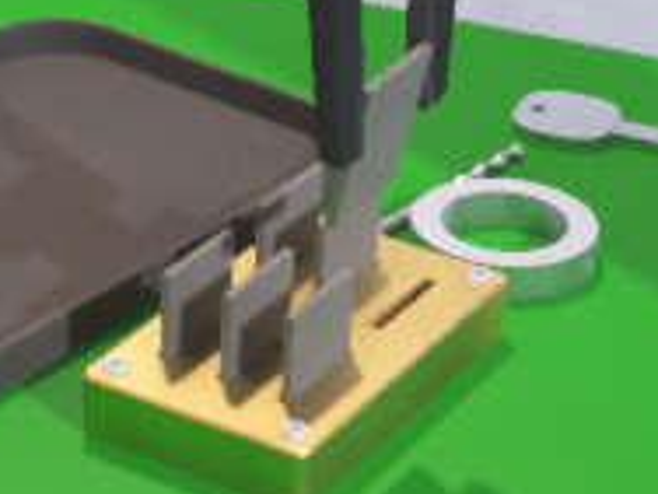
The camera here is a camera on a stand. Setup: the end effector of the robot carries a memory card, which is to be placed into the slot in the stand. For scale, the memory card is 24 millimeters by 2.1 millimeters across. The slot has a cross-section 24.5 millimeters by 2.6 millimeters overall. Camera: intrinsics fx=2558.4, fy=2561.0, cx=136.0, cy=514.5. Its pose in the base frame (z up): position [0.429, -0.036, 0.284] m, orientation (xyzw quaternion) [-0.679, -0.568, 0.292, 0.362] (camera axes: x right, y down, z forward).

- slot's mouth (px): (403, 302)
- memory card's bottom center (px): (360, 202)
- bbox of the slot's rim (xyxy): [369, 277, 436, 328]
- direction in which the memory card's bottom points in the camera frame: [-0.17, 0.72, 0.68]
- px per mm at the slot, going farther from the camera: 2.3
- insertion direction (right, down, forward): [-0.01, 0.82, 0.57]
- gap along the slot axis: 36 mm
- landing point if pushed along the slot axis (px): (349, 358)
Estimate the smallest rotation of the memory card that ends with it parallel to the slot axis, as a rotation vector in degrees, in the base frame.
[7, -10, 0]
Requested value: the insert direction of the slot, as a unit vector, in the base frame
[0.00, 0.00, -1.00]
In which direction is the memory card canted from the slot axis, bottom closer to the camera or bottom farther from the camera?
farther
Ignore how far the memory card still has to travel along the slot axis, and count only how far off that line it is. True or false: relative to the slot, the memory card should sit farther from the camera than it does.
True
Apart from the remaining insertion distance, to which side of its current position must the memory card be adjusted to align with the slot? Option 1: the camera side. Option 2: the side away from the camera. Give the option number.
2
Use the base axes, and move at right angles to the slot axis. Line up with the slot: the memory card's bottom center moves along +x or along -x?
-x
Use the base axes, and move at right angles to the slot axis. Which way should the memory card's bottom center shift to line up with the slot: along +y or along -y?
+y
